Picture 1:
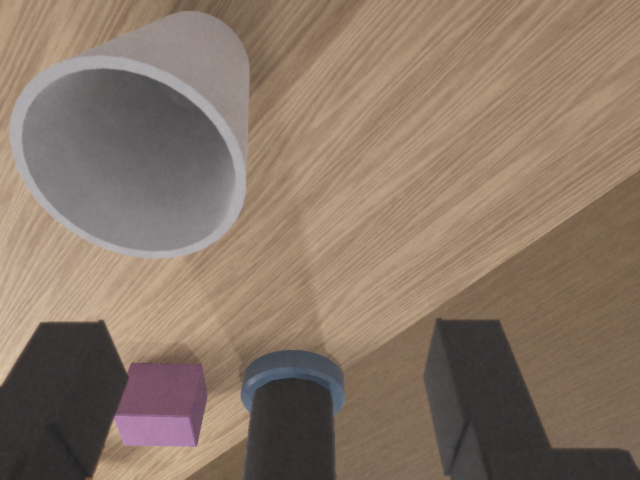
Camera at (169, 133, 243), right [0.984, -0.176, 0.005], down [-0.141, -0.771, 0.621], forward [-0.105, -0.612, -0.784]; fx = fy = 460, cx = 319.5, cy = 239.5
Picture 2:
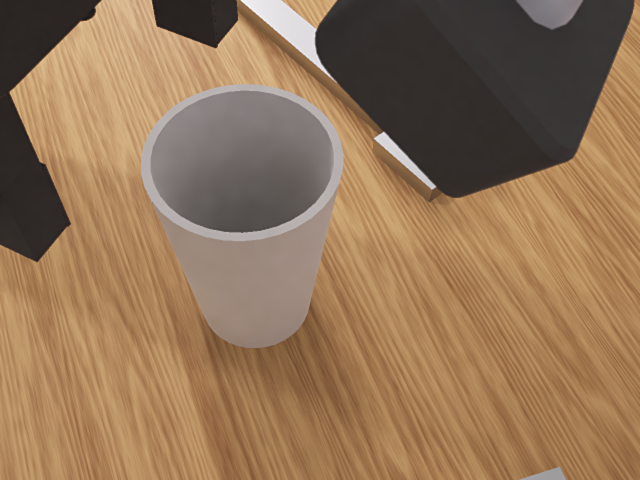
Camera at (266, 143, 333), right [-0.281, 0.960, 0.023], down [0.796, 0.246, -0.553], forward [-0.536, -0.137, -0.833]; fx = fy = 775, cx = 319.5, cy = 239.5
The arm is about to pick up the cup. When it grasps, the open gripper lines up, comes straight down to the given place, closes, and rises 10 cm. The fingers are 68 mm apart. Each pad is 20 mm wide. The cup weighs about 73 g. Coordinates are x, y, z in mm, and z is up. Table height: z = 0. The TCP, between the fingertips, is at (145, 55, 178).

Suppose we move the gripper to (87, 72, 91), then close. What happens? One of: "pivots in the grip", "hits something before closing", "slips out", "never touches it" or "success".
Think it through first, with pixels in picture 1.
Open fingertips: (28, 140) and (218, 139)
Their height above the table: 91 mm
Way in: a finger hits the cup at (221, 136).
Answer: hits something before closing

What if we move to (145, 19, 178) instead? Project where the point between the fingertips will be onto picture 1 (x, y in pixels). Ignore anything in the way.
(305, 434)

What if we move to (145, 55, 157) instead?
(279, 280)

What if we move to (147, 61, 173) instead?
(277, 310)

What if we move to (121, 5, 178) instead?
(235, 465)
